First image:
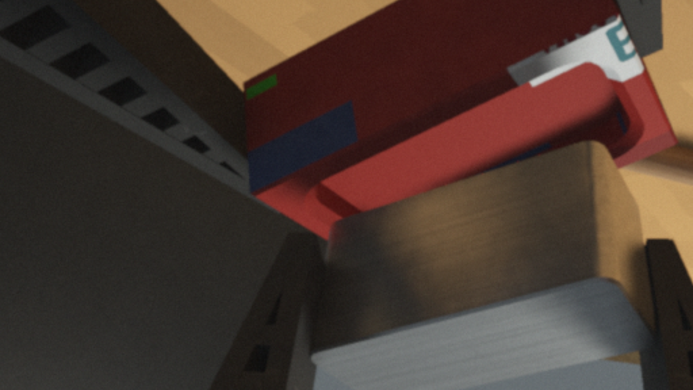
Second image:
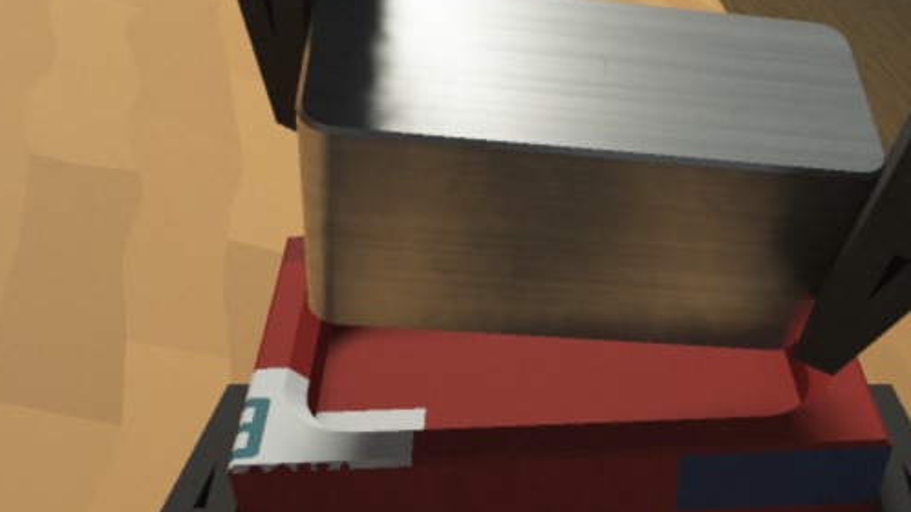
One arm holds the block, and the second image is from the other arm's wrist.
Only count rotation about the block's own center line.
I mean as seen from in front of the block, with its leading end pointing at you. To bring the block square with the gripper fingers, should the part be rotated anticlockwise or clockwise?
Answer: anticlockwise

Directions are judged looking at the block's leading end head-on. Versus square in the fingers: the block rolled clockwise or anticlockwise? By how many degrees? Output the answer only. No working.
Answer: clockwise, 28°

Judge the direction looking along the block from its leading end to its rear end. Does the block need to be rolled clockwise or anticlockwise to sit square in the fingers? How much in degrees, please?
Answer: anticlockwise, 28°
